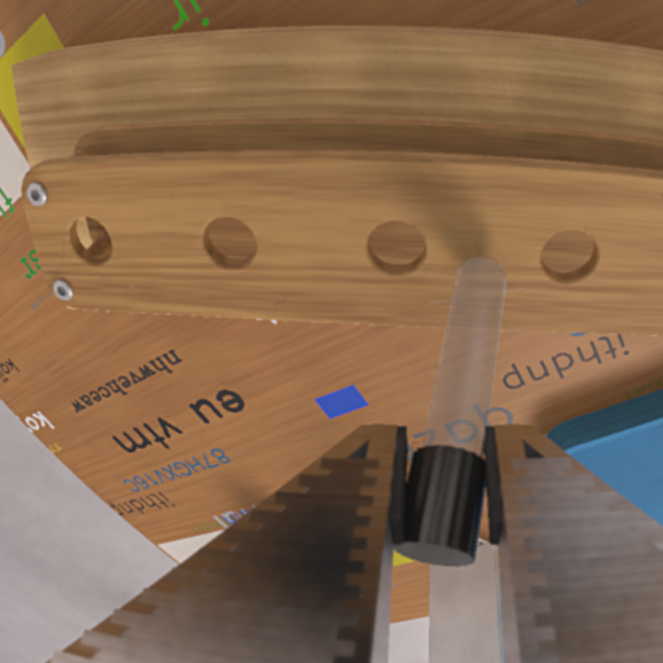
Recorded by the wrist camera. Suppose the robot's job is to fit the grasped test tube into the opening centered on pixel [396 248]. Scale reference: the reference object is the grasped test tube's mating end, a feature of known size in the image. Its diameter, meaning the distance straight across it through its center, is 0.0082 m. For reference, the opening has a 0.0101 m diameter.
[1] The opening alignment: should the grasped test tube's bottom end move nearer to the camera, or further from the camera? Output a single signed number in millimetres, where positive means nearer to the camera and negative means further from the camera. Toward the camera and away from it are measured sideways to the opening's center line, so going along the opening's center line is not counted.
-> 2

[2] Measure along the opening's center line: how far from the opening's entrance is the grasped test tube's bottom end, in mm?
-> 4 mm

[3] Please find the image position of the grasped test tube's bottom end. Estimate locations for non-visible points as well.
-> (482, 272)

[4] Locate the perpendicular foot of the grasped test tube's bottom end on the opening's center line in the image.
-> (394, 258)

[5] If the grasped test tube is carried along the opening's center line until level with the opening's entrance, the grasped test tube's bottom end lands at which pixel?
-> (481, 262)

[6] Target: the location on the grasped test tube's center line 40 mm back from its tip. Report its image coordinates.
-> (443, 501)

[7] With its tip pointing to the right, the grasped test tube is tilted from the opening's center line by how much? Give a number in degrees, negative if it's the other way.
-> 9

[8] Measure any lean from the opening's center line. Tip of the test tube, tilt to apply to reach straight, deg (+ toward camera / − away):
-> -18°

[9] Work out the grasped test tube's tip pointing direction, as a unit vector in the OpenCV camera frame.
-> [0.16, -0.76, 0.63]
